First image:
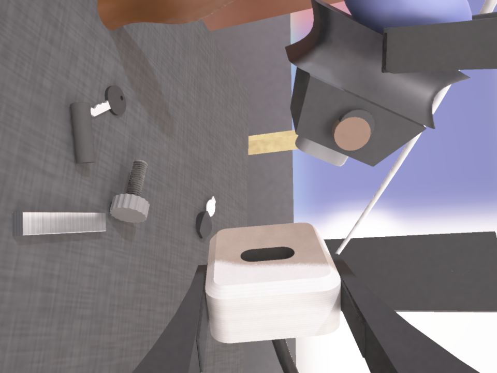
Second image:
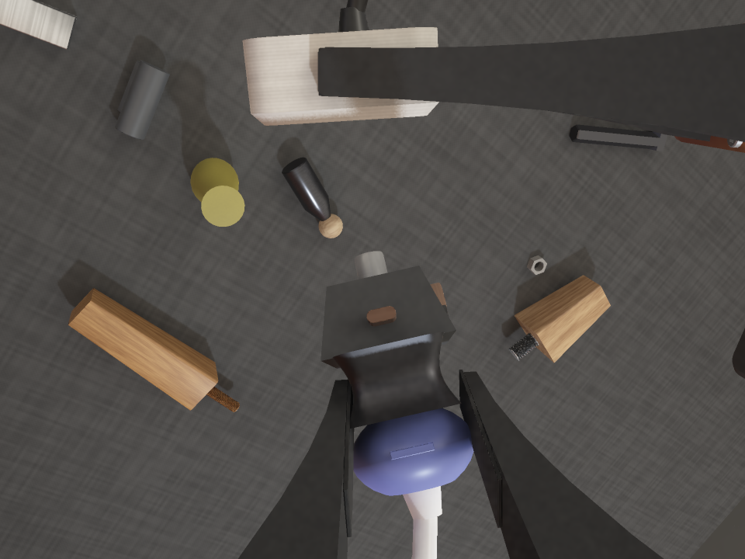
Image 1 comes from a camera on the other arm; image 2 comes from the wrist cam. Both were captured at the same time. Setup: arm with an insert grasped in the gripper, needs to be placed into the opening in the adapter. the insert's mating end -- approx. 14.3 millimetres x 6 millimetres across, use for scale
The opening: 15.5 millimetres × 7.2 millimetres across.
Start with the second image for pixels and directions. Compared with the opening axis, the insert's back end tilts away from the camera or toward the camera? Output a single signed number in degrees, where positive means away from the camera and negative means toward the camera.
-28
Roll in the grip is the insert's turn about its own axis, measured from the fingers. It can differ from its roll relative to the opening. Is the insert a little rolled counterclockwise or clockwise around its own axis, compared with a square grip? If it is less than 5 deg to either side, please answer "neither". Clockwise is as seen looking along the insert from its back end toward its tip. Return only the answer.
neither
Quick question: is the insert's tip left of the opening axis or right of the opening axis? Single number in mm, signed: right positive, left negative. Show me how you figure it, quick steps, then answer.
Tip at (369, 259), opening at (359, 116)
Gap along the axis ≈ 28.4 mm
Pushed straight in, it lands at (360, 119)
Its miss has a component of 1.1 px right
Scale that way ≈ 4.82 px/mm
Offset = 1.1 / 4.82 = 0.2 mm
So: +0.2
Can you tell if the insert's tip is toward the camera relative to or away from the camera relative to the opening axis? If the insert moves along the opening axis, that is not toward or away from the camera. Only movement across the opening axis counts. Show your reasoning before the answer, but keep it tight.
The second image: tip at (369, 259), opening at (359, 116)
The first image: tip at (318, 154), opening at (267, 254)
Let g be the gap along the axis, d the offset away from the second image's camera, and s the offset to the right in the second image
s ≈ 0.2 mm
In the second image it looks 29.0 mm out along the axis: 1.0 g - 0.04 d = 29.0
In the first image it looks 14.9 mm across the axis (right is positive): -1.0 d + 0.02 s = 14.9
Solving: g = 28.4 mm, d = -14.9 mm
So: toward
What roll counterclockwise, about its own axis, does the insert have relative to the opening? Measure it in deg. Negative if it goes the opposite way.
-2
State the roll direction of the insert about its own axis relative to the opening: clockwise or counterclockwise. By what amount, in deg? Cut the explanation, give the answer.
clockwise, 2 deg
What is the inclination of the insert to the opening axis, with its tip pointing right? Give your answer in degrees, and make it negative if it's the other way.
-9
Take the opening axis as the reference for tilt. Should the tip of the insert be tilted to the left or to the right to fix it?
The tip should be tilted to the right.
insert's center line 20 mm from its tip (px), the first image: (358, 84)
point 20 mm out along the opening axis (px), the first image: (263, 188)
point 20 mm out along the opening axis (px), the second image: (365, 207)
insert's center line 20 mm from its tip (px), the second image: (390, 353)
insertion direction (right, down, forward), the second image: [-0.06, -0.96, -0.29]
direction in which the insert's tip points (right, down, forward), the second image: [-0.22, -0.96, 0.19]
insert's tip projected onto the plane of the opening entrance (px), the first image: (320, 250)
